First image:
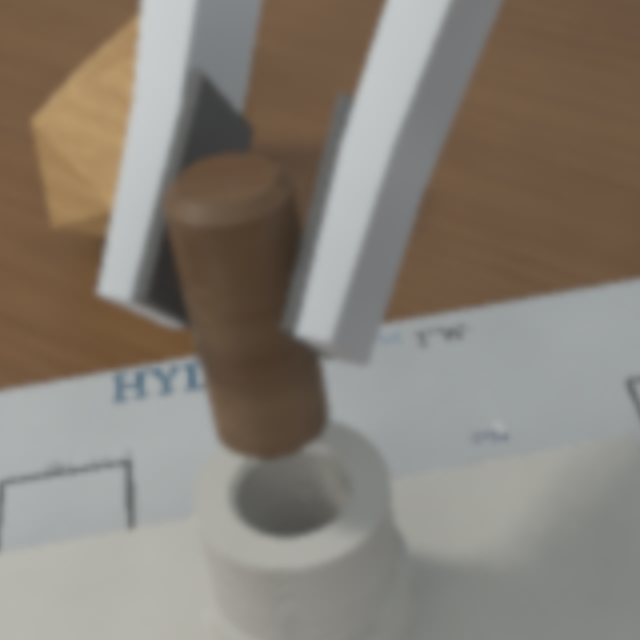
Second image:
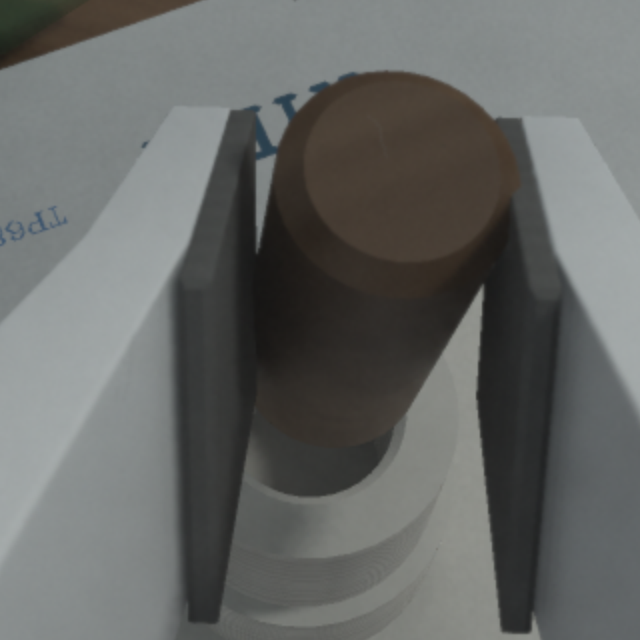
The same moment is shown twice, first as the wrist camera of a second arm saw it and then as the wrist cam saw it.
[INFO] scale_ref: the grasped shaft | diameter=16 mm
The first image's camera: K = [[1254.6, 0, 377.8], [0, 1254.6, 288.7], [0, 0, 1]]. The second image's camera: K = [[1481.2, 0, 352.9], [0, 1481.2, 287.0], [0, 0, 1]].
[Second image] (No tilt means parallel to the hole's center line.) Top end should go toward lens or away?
away

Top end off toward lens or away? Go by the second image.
toward

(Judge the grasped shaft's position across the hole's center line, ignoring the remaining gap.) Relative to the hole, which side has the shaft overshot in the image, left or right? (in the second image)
Right

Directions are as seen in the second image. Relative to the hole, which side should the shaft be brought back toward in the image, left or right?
Left

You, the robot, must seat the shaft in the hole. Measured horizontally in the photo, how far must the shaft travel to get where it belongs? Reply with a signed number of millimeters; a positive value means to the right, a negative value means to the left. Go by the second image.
-1 mm

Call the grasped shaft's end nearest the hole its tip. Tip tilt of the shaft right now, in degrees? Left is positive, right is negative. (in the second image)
+4°

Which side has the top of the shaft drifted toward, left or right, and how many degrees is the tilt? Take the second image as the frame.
Right, 4°
